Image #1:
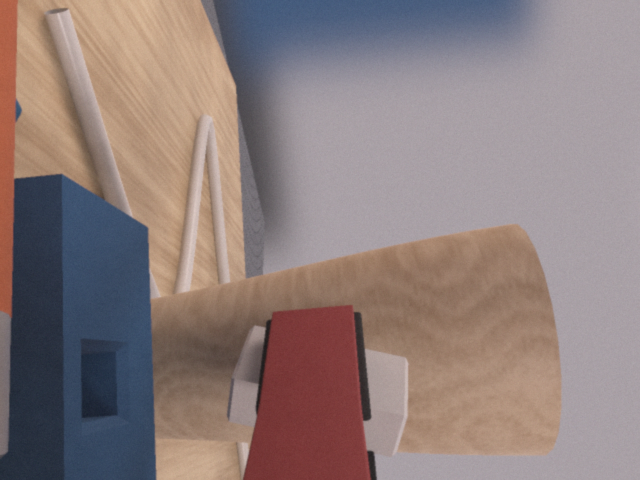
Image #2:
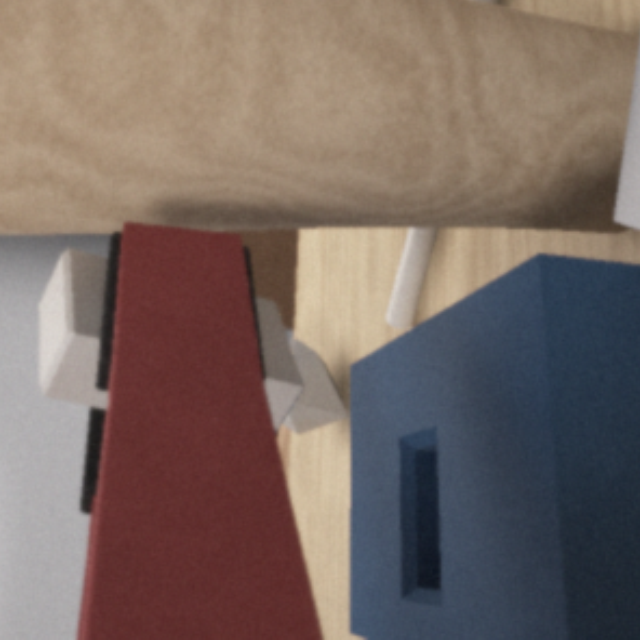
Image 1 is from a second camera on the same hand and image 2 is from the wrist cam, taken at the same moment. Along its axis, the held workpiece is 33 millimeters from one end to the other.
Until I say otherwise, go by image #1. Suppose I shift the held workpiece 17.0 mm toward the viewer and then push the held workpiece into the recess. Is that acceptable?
Not yet. Swing the held workpiece's back end 17° toward the top of the picture and 4° toward the viewer, pivoting on its tip. Turn it 39° clockwise, as seen from its back end. Then make that move, and slide it straight in.
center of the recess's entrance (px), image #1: [107, 384]
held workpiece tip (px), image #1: [238, 370]
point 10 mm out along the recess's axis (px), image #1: [163, 379]
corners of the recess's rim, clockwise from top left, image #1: [85, 349], [124, 351], [126, 414], [86, 423]
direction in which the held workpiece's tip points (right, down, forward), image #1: [-0.98, -0.20, 0.04]
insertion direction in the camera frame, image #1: [-0.99, 0.09, 0.05]
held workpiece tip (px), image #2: [276, 371]
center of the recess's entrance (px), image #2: [418, 514]
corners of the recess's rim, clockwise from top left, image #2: [403, 448], [432, 440], [436, 591], [405, 586]
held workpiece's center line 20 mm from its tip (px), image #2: [144, 339]
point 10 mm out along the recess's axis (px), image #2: [345, 507]
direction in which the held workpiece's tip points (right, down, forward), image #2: [0.91, 0.28, 0.29]
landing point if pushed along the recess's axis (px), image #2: [415, 385]
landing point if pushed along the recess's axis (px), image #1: [140, 379]
